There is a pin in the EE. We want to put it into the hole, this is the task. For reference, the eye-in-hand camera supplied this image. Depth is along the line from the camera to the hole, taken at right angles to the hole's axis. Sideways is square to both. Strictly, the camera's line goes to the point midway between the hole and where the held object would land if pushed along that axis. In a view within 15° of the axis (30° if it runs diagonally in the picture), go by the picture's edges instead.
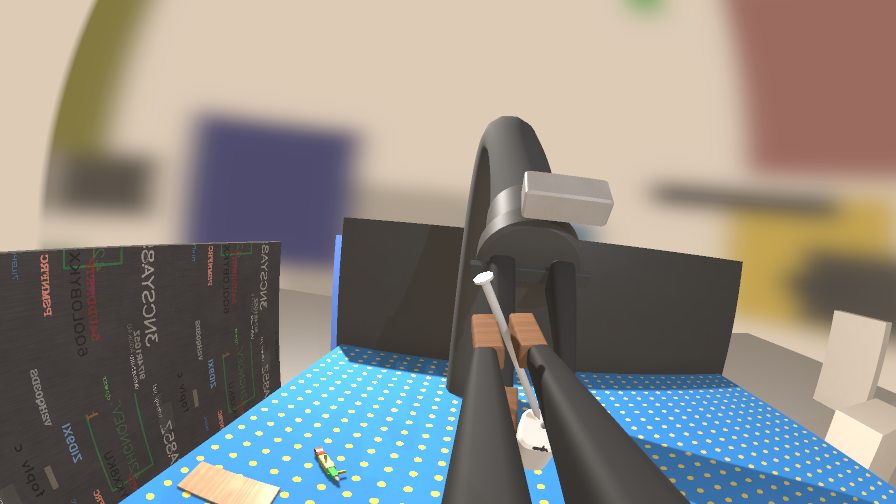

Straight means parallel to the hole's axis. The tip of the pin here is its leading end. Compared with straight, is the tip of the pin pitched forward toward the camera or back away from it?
The tip is pitched forward toward the camera.
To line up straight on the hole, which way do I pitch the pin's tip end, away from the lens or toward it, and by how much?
Away from the lens, 2°
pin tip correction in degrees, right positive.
-28
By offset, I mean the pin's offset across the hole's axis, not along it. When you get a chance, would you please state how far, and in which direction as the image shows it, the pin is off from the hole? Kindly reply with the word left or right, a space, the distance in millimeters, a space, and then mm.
left 3 mm
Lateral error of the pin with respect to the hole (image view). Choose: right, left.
Left
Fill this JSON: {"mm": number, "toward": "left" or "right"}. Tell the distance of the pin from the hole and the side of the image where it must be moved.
{"mm": 3, "toward": "right"}
